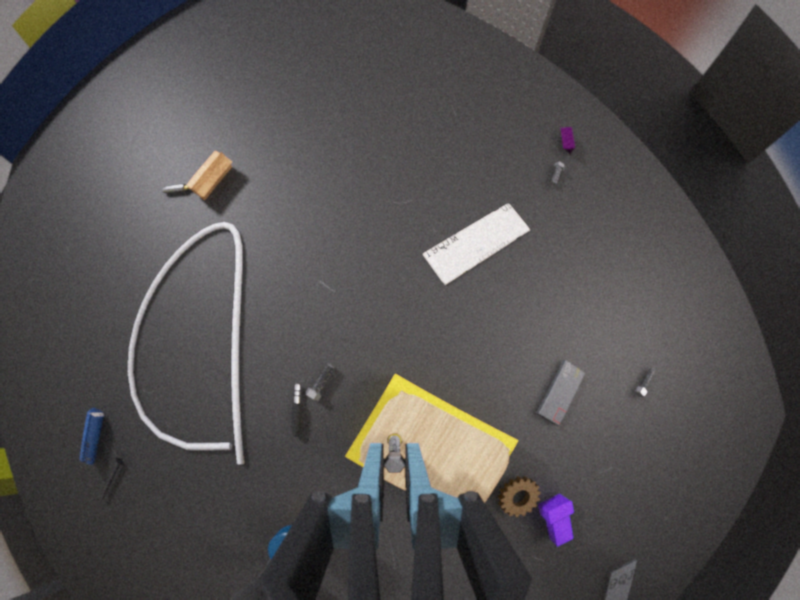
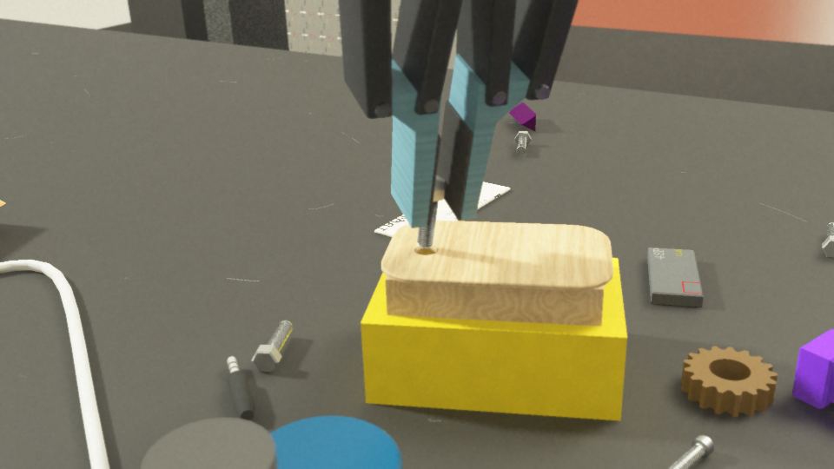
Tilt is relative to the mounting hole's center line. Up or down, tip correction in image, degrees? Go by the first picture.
Down 16°
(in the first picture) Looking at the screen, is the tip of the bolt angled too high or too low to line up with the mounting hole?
Too high
